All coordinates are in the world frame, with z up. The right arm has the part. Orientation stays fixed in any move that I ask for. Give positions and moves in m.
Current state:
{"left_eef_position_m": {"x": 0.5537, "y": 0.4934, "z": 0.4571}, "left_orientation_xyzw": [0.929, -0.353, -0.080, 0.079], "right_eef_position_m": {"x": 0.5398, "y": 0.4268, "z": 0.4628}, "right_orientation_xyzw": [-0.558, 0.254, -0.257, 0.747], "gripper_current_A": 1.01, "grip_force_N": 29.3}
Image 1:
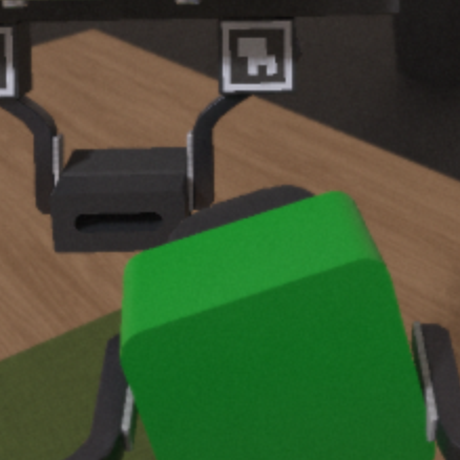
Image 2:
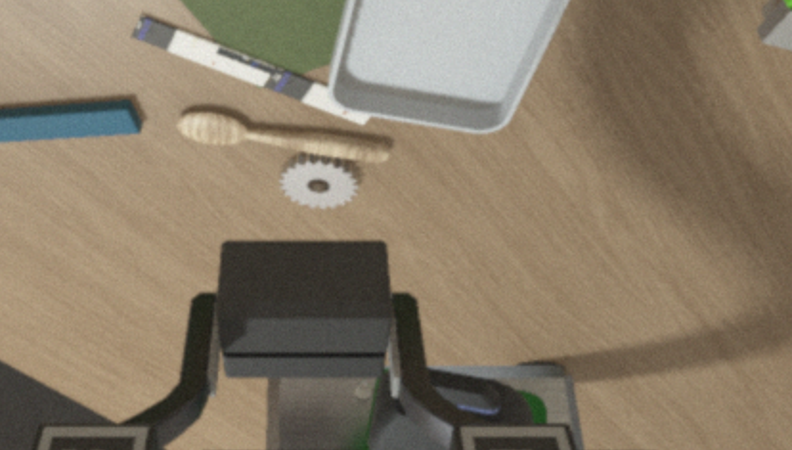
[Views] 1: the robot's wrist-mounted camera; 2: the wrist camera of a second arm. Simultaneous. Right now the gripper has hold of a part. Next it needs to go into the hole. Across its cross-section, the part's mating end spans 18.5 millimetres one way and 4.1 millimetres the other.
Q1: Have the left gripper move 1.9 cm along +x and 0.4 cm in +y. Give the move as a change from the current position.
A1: {"x": 0.0190, "y": 0.0040, "z": 0.0000}
